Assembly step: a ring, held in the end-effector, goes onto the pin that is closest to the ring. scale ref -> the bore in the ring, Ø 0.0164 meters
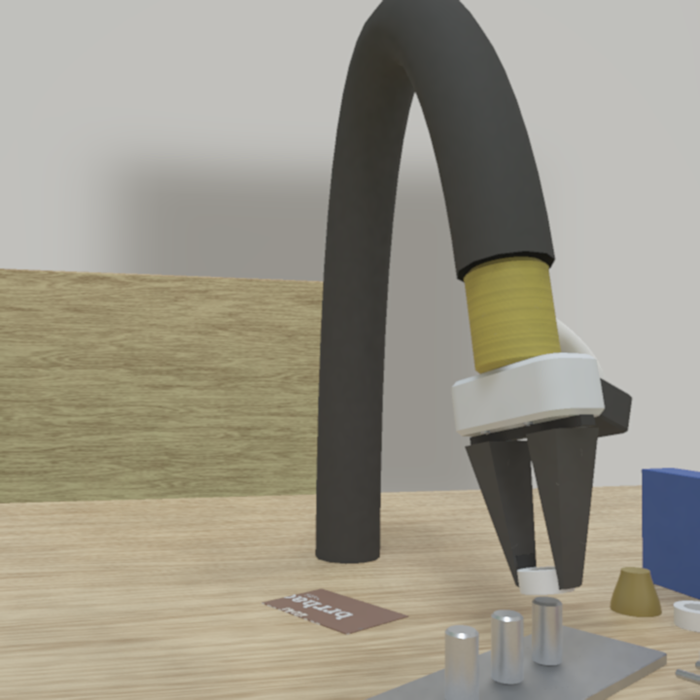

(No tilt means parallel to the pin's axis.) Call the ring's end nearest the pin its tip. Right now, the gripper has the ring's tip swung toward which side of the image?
Right

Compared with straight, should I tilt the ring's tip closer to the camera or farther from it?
Farther from the camera.
